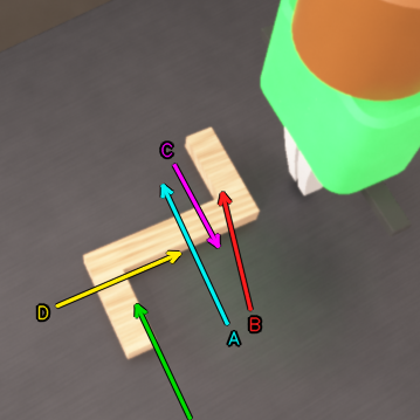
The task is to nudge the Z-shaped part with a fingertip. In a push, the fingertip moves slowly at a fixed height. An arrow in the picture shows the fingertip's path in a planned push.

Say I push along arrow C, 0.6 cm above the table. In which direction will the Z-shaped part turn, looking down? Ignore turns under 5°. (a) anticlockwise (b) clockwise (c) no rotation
b
